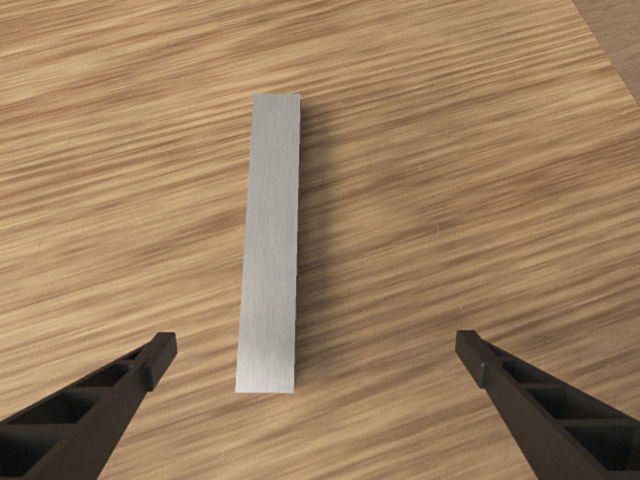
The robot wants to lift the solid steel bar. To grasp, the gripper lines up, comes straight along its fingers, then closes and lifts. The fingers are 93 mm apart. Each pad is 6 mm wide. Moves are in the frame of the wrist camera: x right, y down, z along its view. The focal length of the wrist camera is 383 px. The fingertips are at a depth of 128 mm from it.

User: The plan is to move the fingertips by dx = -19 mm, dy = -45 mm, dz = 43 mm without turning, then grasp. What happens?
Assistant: It's held firmly, and lifts cleanly.

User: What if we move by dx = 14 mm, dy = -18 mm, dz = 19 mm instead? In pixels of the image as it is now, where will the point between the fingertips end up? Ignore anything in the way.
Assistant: (354, 281)

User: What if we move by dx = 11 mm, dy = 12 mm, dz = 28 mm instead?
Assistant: (344, 352)

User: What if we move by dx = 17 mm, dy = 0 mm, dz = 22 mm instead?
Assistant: (361, 326)

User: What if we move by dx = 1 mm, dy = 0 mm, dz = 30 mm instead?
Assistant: (318, 322)

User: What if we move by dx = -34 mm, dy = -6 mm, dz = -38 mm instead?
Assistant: (172, 361)

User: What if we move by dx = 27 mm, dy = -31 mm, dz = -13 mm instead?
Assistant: (405, 252)
